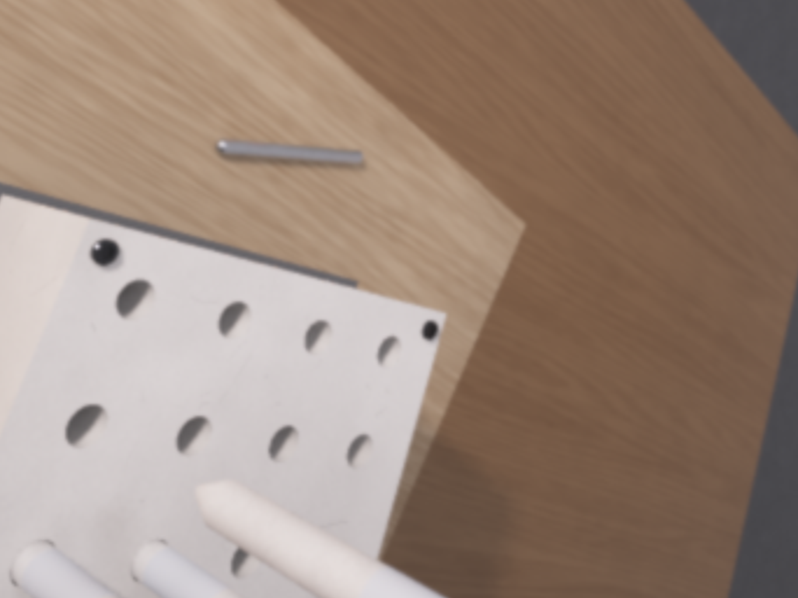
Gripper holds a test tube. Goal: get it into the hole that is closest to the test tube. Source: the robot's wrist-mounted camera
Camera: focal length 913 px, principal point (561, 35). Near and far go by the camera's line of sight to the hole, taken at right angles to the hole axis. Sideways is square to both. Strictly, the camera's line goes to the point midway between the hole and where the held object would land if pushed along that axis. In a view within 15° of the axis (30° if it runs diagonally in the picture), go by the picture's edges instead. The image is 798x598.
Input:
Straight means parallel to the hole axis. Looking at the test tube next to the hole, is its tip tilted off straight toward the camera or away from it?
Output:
Its tip is tilted off toward the camera.
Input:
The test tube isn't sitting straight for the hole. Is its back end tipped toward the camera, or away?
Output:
Away
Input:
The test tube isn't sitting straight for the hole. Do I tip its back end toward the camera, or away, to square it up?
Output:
Toward
